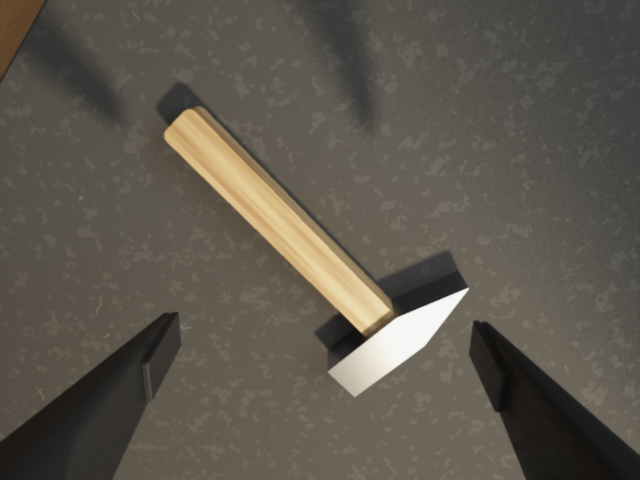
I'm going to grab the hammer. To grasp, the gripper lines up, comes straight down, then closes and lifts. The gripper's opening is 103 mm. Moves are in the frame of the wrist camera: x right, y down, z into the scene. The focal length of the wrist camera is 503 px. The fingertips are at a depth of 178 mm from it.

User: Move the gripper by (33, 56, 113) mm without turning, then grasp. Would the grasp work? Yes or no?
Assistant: No

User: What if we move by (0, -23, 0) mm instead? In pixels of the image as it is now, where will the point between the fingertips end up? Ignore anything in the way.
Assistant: (324, 267)

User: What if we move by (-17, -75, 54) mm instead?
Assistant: (286, 148)

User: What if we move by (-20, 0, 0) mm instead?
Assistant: (267, 332)

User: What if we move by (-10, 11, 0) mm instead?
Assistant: (298, 364)

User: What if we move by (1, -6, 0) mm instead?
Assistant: (327, 315)

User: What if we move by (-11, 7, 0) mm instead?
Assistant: (294, 352)

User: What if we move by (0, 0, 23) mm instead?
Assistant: (324, 323)

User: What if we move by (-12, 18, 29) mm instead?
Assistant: (296, 362)
